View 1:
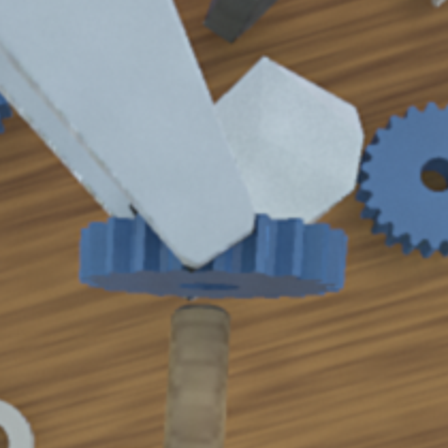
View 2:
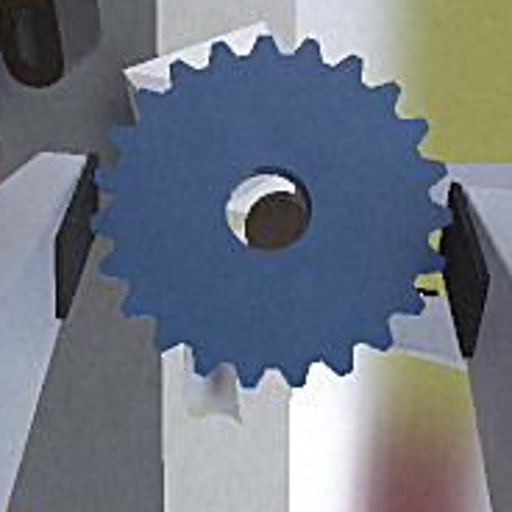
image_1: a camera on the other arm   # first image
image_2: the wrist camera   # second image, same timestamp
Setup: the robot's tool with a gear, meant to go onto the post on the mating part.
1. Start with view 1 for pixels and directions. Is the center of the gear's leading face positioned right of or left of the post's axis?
Right

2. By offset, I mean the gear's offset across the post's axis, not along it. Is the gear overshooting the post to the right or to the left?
right

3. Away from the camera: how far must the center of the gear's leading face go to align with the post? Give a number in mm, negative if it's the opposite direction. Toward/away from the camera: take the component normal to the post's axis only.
-1.0

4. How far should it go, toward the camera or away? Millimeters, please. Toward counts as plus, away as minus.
+1.0 mm

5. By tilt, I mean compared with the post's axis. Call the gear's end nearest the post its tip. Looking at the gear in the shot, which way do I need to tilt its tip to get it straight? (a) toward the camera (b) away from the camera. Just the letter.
a

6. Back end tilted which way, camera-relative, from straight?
Toward the camera.
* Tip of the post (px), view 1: (201, 310)
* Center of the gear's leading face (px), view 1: (208, 286)
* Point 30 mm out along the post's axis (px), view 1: (211, 128)
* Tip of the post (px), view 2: (279, 226)
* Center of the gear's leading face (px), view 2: (266, 214)
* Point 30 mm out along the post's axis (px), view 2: (233, 192)
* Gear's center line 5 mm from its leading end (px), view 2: (268, 210)
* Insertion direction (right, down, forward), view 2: [0.27, 0.15, 0.95]
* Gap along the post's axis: 4.1 mm
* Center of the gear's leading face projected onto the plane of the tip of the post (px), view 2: (272, 218)
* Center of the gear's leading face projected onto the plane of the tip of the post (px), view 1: (207, 311)
